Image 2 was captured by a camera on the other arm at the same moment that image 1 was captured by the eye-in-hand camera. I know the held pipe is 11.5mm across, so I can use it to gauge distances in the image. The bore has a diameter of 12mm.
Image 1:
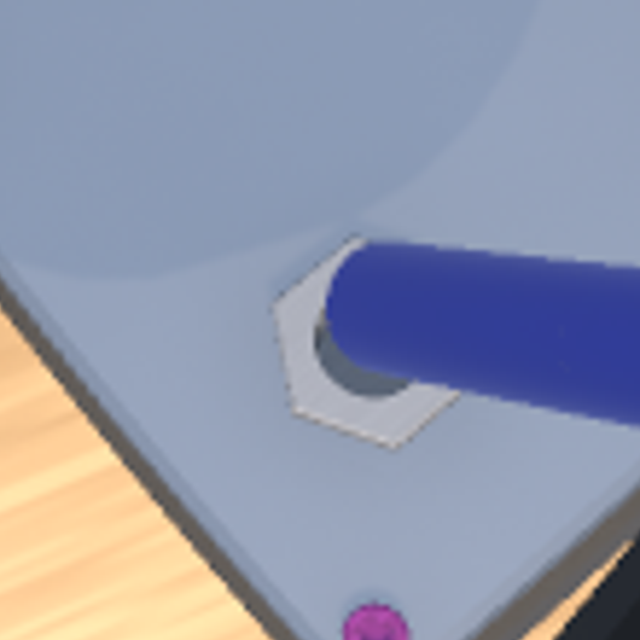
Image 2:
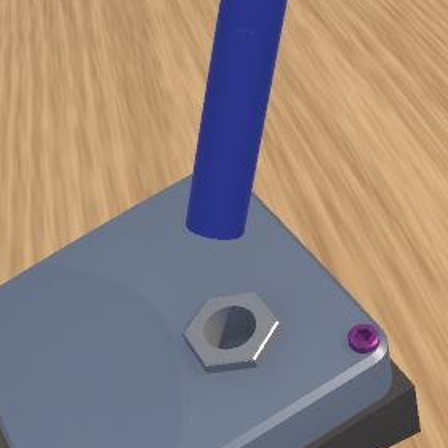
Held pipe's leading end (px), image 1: (385, 307)
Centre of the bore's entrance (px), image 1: (373, 338)
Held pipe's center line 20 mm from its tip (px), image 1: (499, 325)
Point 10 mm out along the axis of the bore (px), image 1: (372, 315)
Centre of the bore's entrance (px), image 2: (229, 327)
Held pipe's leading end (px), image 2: (214, 227)
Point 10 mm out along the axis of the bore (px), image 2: (218, 299)
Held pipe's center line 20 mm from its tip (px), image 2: (231, 128)
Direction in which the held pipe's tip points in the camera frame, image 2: [-0.17, 0.81, 0.56]
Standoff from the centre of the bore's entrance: 30.5 mm
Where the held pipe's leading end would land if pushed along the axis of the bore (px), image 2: (248, 322)
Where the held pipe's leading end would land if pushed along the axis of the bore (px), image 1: (387, 378)
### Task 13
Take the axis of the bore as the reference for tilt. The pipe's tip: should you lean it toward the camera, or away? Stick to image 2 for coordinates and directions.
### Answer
away
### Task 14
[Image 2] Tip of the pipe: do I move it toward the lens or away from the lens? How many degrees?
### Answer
Away from the lens, 18°
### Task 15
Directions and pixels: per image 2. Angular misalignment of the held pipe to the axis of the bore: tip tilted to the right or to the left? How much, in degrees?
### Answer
27 degrees left
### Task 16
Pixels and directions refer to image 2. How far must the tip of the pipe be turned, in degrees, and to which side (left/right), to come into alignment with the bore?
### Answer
27 degrees, right
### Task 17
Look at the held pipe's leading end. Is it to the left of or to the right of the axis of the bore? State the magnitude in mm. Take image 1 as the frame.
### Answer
1.7 mm right
